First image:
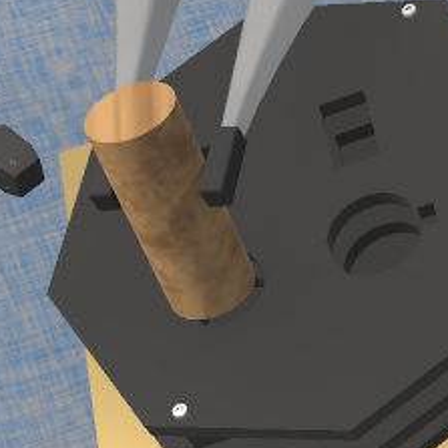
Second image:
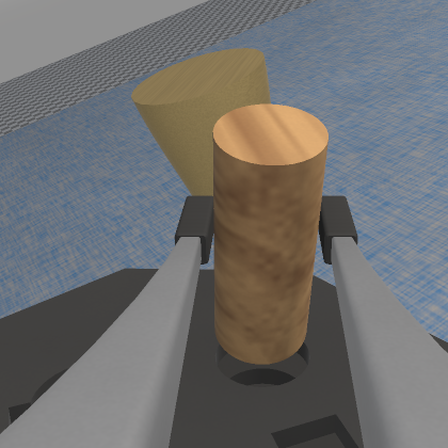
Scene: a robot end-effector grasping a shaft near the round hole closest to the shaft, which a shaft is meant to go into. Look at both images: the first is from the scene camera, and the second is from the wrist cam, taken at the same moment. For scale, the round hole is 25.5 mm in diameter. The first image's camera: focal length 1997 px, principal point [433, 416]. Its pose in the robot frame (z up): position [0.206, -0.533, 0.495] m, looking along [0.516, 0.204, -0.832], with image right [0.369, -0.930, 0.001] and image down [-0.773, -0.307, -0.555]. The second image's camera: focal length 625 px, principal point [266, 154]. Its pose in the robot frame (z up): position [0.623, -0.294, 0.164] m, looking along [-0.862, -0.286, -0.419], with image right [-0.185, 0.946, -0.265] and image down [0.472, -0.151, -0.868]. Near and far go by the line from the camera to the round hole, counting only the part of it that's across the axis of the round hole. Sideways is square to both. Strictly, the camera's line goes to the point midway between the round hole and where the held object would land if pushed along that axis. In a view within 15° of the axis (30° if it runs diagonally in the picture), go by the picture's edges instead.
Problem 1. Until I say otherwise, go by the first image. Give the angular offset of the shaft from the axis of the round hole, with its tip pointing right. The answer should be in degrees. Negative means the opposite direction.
-7

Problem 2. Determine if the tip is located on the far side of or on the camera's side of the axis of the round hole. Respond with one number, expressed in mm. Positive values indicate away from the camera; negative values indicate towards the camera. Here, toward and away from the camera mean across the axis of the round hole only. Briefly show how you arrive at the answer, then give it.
The first image: tip at [212, 288], round hole at [222, 287]
The second image: tip at [260, 326], round hole at [262, 354]
Let g be the gap along the axis, d the offset away from the first image's camera, and s the offset to the right in the first image
s ≈ -2.4 mm
In the first image it looks 1.2 mm out along the axis: 0.65 g + 0.76 d = 1.2
In the second image it looks 7.5 mm out along the axis: 0.79 g - 0.47 d - 0.39 s = 7.5
Solving: g = 6.1 mm, d = -3.7 mm
Final answer: -3.7

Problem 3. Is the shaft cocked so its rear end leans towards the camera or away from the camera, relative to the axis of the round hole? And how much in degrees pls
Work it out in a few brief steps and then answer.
Tip at [212, 288]
50 mm back along its center line: [147, 149]
If it were straight, that would be at [141, 183]
The difference has a component of 30.2 px away from the camera
At about 2.8 px/mm, that's 30.2 / 2.8 = 10.8 mm
Its rear end leans asin(10.8 / 50) = 12° that way, so its tip points towards the camera
Final answer: away, 12°

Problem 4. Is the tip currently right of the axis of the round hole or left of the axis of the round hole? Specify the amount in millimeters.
left, 2.4 mm
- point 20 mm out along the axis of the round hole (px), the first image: [195, 247]
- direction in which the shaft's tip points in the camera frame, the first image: [0.27, 0.69, 0.68]
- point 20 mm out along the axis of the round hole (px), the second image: [262, 290]
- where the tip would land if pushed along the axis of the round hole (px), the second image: [260, 344]
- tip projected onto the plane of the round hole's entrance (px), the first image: [220, 300]

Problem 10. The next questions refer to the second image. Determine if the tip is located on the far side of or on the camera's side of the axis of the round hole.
far side

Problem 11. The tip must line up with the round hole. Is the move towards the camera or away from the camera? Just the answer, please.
towards
